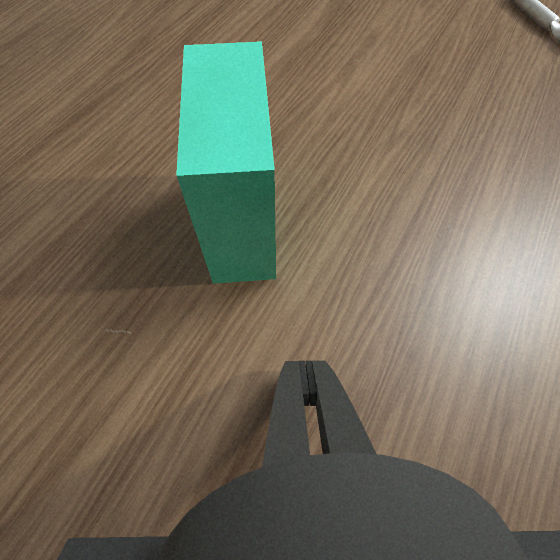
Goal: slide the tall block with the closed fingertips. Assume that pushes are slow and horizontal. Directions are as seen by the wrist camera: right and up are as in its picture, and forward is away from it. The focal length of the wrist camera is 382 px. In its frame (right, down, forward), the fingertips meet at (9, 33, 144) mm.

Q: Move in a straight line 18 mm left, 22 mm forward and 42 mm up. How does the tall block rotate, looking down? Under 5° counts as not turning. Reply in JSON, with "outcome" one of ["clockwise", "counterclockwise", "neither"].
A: {"outcome": "neither"}

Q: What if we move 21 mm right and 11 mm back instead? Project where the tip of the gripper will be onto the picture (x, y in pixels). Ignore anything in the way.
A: (368, 373)
